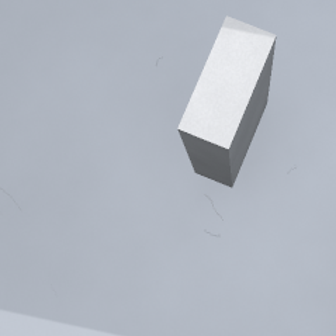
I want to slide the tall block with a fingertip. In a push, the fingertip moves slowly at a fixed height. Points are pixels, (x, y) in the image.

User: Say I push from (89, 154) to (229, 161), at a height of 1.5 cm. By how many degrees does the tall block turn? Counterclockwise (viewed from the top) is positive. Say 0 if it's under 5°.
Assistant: 43
